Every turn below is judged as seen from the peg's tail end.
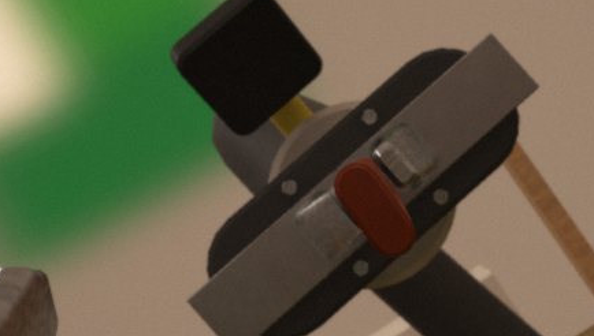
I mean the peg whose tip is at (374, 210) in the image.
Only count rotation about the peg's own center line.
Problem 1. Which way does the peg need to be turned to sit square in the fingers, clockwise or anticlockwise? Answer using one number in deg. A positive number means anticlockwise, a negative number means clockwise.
-5.3
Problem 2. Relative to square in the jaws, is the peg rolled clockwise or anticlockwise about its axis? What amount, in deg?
anticlockwise, 5.3°
